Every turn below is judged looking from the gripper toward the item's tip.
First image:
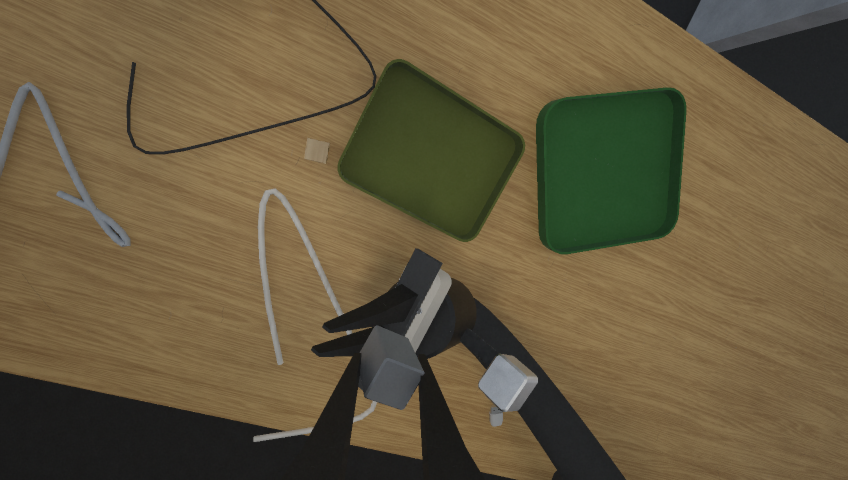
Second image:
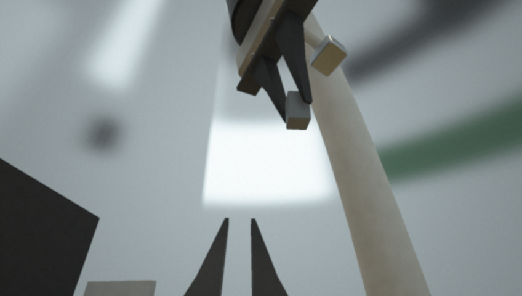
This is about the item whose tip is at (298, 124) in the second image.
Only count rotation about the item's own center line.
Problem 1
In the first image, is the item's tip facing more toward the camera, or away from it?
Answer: away

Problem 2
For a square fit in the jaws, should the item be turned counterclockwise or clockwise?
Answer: counterclockwise

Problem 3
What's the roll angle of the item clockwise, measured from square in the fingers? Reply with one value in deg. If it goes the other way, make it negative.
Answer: 27.2
